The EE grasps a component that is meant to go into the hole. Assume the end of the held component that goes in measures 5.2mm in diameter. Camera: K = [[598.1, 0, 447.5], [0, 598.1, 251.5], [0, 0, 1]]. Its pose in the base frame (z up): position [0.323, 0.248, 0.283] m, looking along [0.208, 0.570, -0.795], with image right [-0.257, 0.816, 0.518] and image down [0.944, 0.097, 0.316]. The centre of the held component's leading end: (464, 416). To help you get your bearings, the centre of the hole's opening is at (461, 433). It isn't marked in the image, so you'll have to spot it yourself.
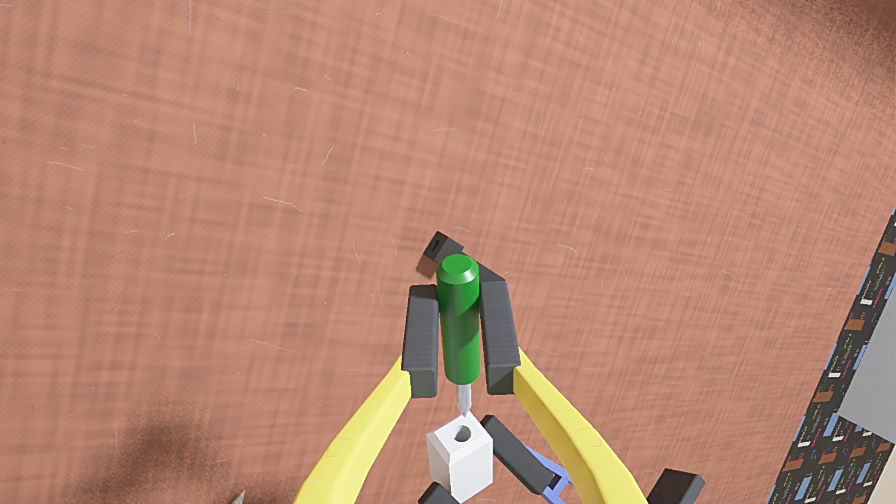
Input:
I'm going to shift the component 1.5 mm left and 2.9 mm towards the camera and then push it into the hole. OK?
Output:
Yes. It's already straight, so go ahead.
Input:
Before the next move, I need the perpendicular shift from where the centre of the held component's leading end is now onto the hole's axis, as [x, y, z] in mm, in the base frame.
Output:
[1.8, -2.2, 1.6]
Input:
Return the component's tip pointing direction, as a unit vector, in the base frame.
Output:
[0.83, 0.49, -0.27]
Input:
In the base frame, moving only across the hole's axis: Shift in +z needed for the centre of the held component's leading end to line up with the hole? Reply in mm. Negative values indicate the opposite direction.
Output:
1.6
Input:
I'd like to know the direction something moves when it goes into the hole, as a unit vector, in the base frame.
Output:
[0.83, 0.49, -0.26]
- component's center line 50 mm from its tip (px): (460, 328)
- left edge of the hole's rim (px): (451, 434)
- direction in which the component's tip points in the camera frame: [0.05, 0.74, 0.67]
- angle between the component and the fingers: 75°
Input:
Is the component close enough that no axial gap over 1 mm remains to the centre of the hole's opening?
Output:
no
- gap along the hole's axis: 6.6 mm
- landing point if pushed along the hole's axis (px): (465, 426)
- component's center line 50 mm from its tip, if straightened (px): (460, 326)
